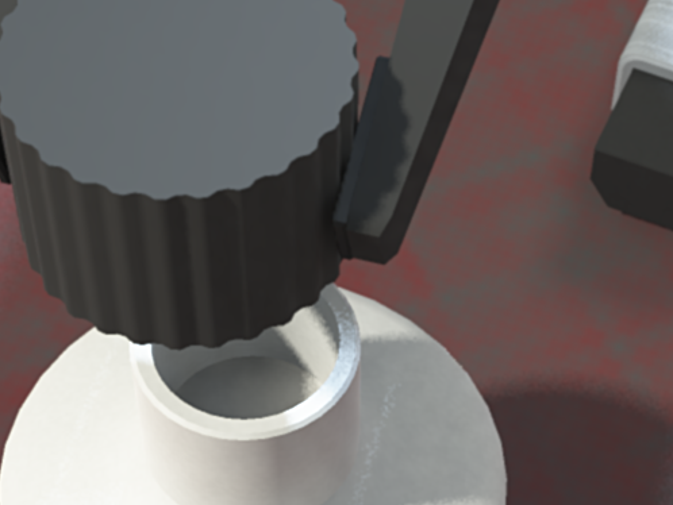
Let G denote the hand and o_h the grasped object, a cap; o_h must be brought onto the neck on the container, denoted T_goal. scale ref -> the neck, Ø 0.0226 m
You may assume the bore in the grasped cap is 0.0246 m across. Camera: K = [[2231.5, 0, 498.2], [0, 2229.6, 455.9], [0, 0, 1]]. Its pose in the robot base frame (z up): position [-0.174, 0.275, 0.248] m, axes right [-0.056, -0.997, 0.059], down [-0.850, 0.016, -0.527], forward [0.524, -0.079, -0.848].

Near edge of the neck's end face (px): [253, 433]
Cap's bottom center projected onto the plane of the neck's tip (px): [203, 353]
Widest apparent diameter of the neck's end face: 222 px
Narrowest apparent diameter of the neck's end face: 180 px
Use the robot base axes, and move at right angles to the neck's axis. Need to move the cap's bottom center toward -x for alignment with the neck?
No
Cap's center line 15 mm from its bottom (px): [180, 100]
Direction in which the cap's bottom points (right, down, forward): [-0.06, 0.55, 0.84]
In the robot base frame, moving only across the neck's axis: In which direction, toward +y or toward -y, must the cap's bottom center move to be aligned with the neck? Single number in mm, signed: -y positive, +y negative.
4
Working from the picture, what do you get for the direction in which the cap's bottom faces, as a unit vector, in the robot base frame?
[-0.02, 0.00, -1.00]
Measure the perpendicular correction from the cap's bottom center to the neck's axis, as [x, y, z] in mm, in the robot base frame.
[1.5, -4.1, 0.0]
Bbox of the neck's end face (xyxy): [134, 252, 356, 433]
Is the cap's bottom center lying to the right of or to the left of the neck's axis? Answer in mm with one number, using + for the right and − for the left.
-4
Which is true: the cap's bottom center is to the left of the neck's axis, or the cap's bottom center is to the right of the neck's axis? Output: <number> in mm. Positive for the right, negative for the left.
-4
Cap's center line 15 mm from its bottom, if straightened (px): [179, 104]
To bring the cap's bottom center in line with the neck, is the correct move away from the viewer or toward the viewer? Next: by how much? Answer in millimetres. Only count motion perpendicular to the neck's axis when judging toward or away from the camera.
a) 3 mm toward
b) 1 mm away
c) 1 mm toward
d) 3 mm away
b
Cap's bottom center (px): [190, 214]
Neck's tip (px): [245, 340]
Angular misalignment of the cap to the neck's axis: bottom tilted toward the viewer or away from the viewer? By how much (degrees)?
1° toward
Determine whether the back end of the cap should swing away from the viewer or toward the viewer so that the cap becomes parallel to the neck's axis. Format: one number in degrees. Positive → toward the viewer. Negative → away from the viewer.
1
